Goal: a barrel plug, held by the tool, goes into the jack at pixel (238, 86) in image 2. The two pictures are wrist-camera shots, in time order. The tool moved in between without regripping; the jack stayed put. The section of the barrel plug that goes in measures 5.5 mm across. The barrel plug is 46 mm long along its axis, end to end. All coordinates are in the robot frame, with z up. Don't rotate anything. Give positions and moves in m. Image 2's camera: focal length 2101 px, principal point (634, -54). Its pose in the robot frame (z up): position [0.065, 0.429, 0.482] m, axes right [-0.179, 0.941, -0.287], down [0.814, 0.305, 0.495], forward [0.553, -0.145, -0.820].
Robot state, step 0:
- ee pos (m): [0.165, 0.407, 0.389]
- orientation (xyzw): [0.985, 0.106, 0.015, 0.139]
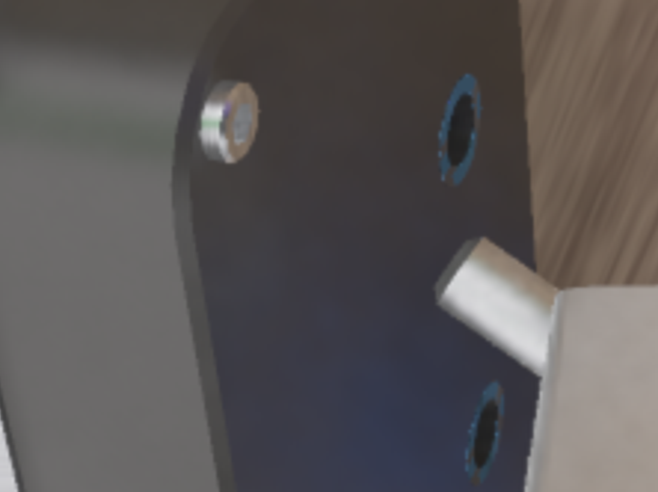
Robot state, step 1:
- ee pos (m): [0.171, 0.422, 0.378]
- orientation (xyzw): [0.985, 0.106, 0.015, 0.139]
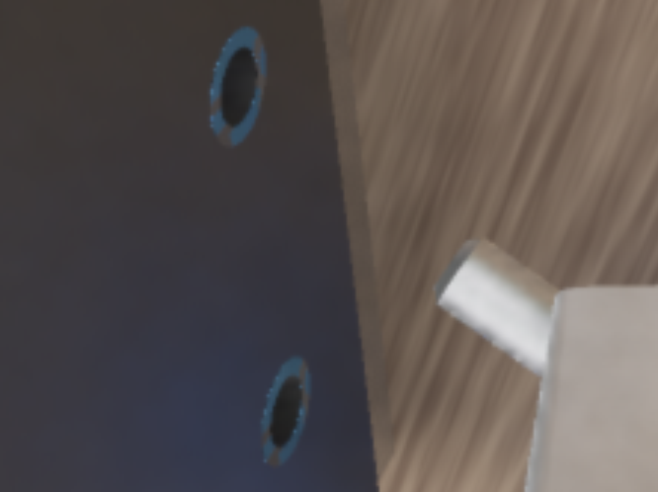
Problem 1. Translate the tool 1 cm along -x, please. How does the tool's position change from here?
[-0.010, 0.000, 0.000]

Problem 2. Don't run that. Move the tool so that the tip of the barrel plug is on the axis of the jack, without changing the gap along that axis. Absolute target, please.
[0.167, 0.421, 0.368]

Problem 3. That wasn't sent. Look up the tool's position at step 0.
[0.165, 0.407, 0.389]

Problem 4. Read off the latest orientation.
[0.985, 0.106, 0.015, 0.139]
